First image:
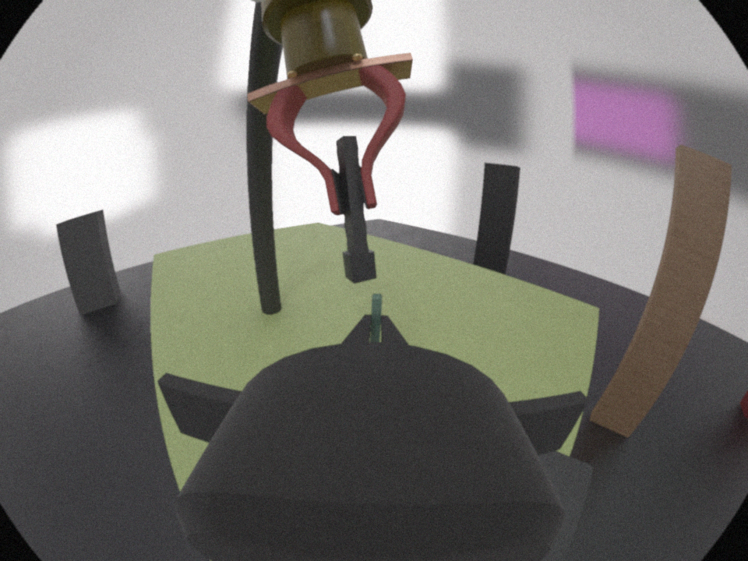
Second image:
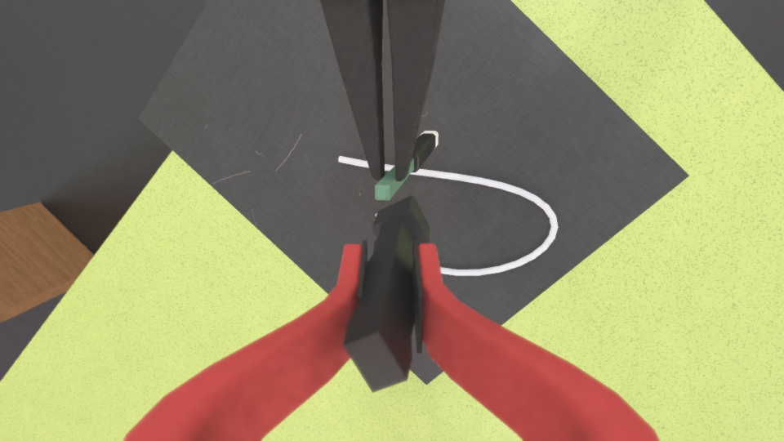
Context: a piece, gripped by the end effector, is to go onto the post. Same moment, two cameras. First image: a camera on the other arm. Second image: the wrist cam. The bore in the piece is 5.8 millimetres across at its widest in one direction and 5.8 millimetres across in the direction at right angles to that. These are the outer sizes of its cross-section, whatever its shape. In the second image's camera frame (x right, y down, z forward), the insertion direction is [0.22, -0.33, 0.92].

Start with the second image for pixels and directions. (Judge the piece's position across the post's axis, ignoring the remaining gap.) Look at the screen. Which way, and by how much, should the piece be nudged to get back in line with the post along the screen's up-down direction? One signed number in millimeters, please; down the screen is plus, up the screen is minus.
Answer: -7 mm
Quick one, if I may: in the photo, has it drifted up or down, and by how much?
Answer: Down, 7 mm
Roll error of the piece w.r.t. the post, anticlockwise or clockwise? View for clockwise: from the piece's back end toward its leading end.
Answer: Anticlockwise
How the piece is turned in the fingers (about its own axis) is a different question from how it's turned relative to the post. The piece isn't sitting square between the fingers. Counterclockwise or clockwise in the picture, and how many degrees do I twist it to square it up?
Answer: Clockwise, 27°
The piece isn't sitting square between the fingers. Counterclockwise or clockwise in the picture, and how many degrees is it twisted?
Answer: Counterclockwise, 27°
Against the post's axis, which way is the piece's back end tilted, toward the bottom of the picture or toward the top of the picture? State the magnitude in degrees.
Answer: 0°
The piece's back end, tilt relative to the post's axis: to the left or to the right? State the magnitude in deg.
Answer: Right, 8°
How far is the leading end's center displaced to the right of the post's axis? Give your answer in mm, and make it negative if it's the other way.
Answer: 9
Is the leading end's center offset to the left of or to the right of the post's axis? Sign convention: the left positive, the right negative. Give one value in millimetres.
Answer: -9
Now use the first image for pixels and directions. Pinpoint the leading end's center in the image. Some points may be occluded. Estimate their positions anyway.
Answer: [360, 278]
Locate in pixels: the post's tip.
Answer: [377, 294]
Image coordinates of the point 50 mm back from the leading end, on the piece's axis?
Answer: [350, 183]
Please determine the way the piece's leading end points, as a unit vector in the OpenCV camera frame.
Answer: [0.10, 0.94, 0.33]
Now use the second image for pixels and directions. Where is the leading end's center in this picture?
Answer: [403, 220]
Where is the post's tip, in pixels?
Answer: [381, 193]
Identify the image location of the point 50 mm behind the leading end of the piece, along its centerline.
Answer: [389, 295]
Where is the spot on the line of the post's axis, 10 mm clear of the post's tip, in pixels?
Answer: [373, 202]
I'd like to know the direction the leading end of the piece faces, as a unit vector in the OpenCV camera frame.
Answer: [0.09, -0.34, 0.94]
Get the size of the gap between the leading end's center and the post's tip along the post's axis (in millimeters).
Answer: 7 mm
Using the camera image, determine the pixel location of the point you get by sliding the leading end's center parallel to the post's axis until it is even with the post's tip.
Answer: [407, 213]
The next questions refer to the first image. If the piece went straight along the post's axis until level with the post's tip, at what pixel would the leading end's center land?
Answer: [360, 289]
